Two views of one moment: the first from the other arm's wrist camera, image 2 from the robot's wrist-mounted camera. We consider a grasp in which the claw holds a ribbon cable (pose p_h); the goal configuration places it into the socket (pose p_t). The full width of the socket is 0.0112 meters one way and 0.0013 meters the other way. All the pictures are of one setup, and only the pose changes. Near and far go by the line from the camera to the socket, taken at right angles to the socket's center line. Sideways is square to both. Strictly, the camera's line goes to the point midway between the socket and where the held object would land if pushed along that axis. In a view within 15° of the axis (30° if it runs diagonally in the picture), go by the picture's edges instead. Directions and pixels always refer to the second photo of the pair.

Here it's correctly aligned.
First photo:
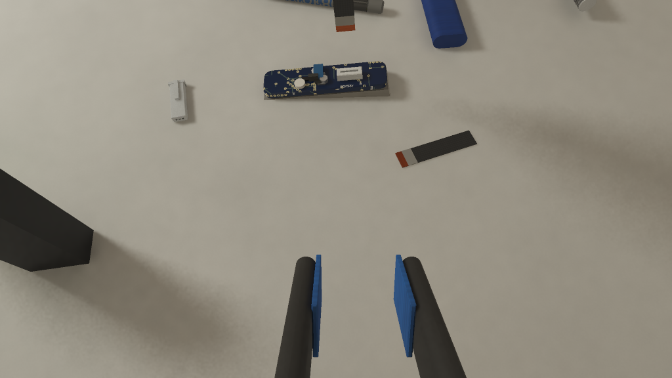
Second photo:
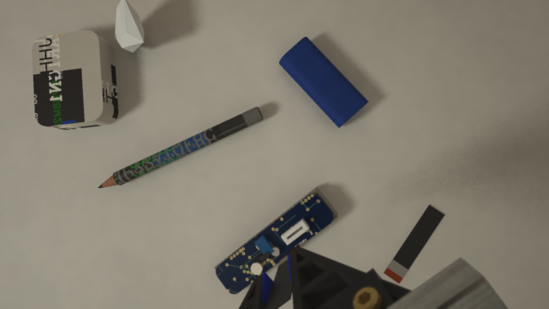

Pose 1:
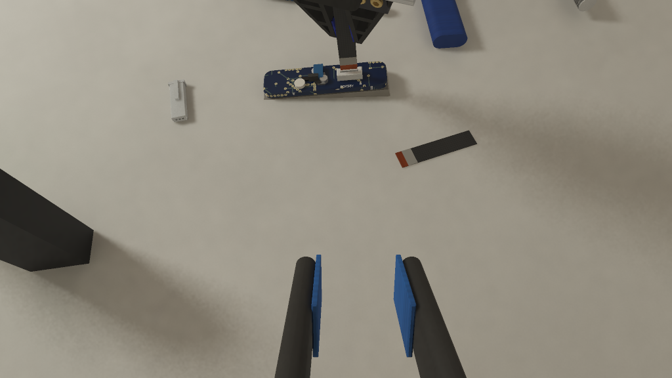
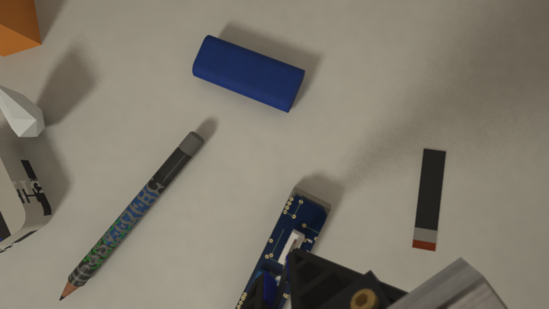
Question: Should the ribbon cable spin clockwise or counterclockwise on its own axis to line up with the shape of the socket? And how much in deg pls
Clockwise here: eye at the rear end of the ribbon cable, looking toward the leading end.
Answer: 0 degrees
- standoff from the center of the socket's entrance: 1.5 mm

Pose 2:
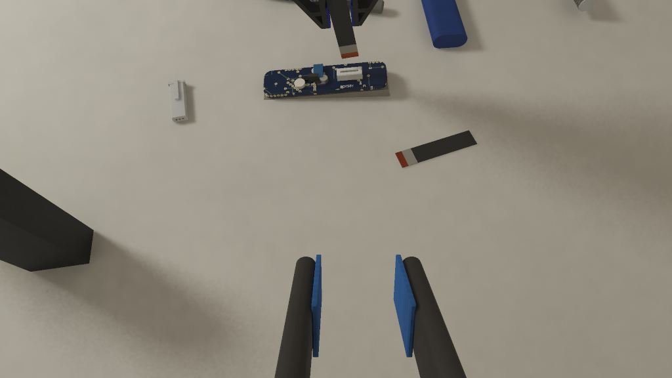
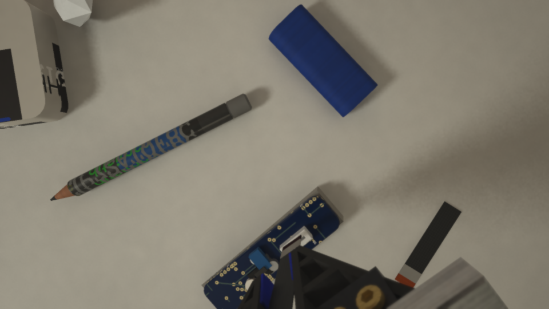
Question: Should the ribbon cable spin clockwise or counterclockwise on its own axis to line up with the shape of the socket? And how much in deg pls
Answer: counterclockwise, 2 degrees
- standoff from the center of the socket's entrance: 7.2 mm

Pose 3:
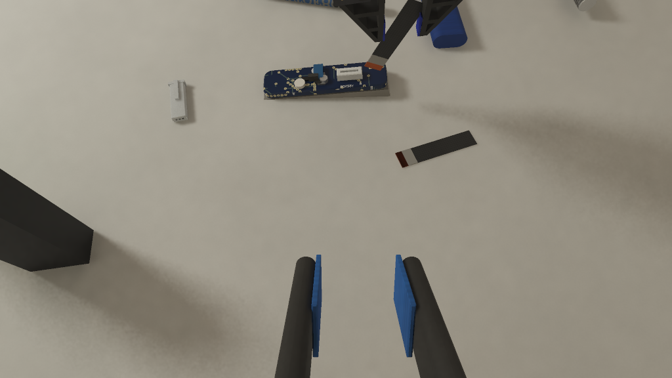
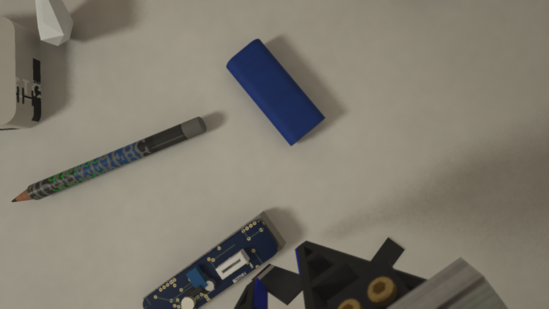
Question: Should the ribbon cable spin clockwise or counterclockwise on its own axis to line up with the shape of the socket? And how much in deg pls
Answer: clockwise, 1 degree
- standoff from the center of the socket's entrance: 9.2 mm
